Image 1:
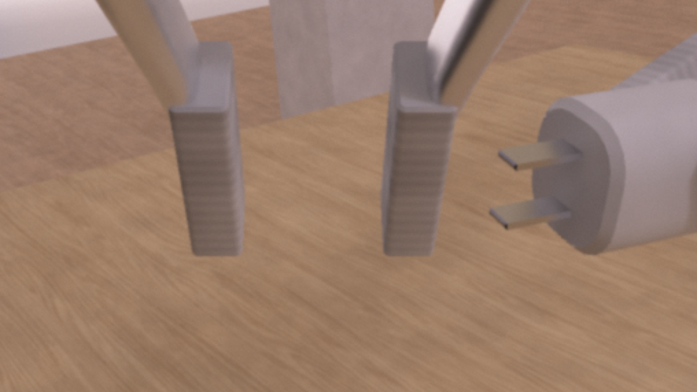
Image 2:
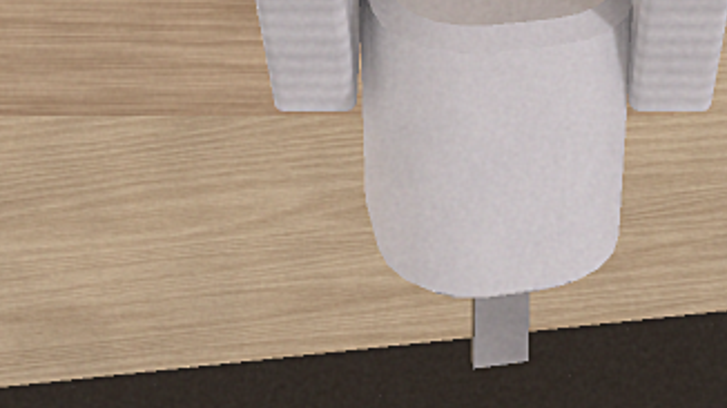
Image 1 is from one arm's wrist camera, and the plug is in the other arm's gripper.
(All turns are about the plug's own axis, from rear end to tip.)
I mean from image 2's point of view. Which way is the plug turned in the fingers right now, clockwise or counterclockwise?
Counterclockwise
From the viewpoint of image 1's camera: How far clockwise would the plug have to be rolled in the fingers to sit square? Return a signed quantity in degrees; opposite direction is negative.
-13
